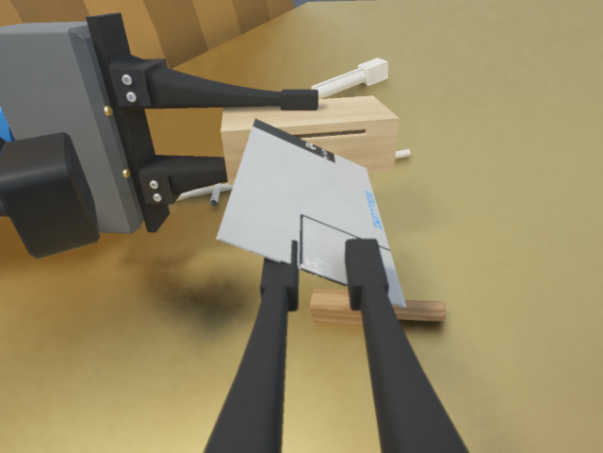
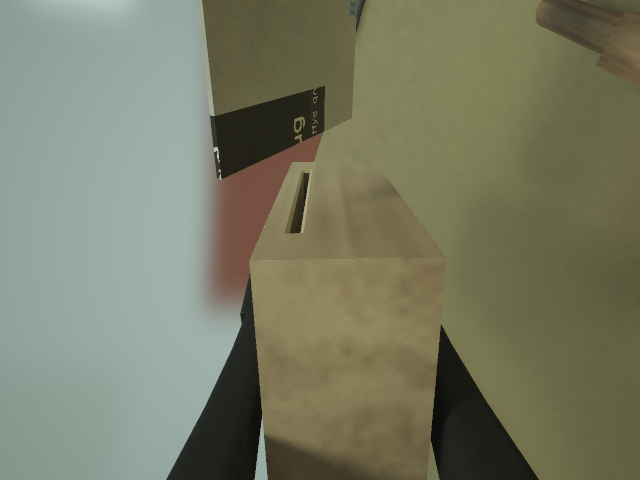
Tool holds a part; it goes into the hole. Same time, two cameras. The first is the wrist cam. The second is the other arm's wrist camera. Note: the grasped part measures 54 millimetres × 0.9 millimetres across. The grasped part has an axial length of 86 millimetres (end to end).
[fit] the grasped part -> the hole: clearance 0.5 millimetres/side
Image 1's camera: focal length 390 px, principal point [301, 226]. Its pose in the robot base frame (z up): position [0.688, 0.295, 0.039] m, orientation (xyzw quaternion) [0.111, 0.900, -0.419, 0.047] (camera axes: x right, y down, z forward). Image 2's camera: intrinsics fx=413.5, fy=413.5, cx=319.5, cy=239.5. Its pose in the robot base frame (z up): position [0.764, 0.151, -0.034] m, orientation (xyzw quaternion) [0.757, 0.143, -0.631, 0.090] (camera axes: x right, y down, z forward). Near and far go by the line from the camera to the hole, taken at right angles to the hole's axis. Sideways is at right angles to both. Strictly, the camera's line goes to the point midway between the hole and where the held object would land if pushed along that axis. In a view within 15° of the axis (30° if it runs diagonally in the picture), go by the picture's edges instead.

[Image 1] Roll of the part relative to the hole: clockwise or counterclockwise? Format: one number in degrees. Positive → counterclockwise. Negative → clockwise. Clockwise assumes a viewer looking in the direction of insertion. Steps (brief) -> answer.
Across its leading end, its midline runs from [258, 120] to [362, 167]
Matched to the hole, that would run from [254, 146] to [370, 143]
So it's rolled about 27° clockwise
Final answer: -27
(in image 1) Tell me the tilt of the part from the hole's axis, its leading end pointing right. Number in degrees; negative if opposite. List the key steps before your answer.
Leading end at [312, 144]
50 mm back along its center line: [314, 203]
If it were straight, that would be at [336, 197]
The difference has a component of 22.3 px left
At about 3.02 px/mm, that's 22.3 / 3.02 = 7.4 mm
Its tail end leans asin(7.4 / 50) = 9° that way, so its leading end points right
Final answer: 9
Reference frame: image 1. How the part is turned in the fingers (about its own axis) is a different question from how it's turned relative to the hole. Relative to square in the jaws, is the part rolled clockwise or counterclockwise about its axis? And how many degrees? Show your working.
Across its leading end, its midline runs from [258, 120] to [362, 167]
Square in the fingers, that would run from [254, 146] to [370, 143]
So it's rolled about 27° clockwise
Final answer: 27° clockwise
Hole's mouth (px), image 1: [307, 136]
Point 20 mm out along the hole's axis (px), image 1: [315, 152]
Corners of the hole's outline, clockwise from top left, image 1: [249, 138], [364, 130], [364, 133], [249, 142]
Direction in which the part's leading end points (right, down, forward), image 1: [0.01, -0.56, 0.83]
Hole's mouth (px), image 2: [302, 192]
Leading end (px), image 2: [300, 142]
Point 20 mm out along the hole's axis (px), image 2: [298, 98]
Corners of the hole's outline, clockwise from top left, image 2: [303, 171], [309, 170], [300, 230], [288, 231]
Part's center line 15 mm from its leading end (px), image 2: [299, 67]
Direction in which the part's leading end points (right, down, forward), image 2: [-0.01, 0.88, 0.47]
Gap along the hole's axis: 11.1 mm
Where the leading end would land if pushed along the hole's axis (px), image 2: [302, 192]
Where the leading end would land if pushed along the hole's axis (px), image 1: [308, 136]
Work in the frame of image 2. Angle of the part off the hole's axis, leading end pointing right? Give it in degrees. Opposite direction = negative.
-1
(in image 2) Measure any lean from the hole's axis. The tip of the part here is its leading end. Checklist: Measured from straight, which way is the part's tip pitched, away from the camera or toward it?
The tip is pitched 9° away from the camera.
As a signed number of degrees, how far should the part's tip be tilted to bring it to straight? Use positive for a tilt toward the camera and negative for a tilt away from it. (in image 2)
+9°
